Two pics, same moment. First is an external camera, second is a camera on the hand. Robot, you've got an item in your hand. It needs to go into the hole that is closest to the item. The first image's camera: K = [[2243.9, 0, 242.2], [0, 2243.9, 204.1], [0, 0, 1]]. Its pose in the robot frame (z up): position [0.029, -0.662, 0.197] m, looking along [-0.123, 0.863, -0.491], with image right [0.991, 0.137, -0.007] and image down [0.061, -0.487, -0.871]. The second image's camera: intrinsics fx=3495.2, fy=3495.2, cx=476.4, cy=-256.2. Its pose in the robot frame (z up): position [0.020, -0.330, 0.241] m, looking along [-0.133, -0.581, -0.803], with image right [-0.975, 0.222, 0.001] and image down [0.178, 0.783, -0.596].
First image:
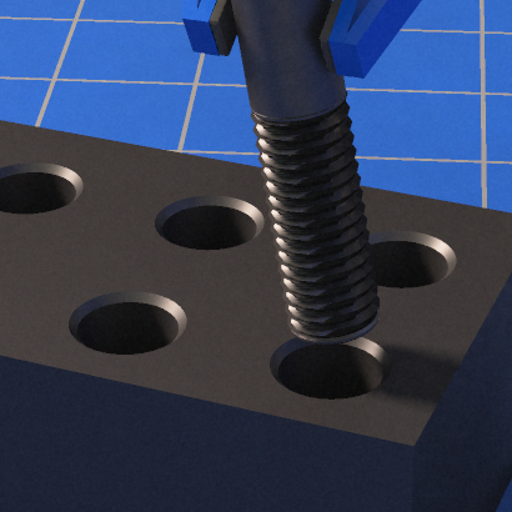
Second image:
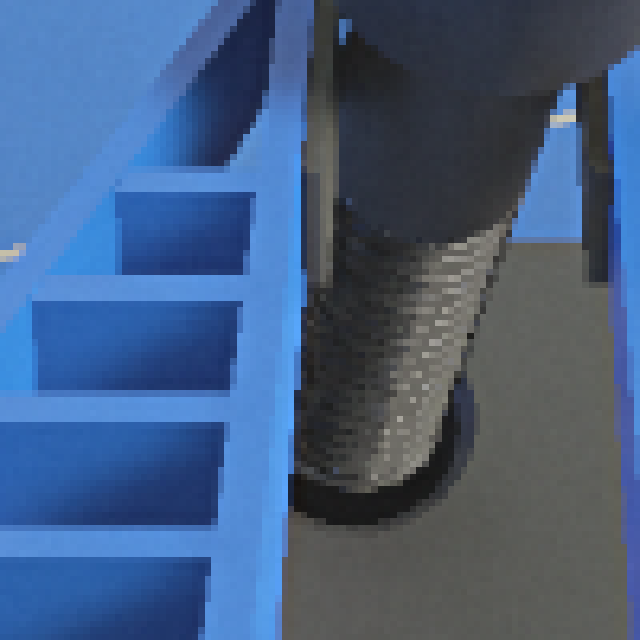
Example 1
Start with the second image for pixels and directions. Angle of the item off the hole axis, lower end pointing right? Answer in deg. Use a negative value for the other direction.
-9
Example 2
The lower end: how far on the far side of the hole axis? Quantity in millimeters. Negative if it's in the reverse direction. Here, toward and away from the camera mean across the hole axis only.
-1.5
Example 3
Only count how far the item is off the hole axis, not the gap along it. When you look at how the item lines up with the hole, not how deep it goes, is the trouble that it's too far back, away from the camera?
No
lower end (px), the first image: [335, 322]
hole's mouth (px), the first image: [330, 364]
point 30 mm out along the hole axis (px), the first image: [333, 155]
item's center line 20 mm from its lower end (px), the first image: [311, 181]
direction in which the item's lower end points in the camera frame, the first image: [0.16, 0.88, 0.44]
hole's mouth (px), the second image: [353, 420]
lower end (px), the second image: [350, 404]
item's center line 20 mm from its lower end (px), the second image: [397, 248]
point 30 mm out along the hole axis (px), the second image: [339, 184]
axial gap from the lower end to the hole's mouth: 5.4 mm
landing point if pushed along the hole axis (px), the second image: [352, 442]
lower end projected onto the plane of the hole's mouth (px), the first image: [334, 358]
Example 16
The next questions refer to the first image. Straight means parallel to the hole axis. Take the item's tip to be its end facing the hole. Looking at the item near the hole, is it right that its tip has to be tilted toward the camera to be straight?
No
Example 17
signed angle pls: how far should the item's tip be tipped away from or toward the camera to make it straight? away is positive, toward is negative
+3°
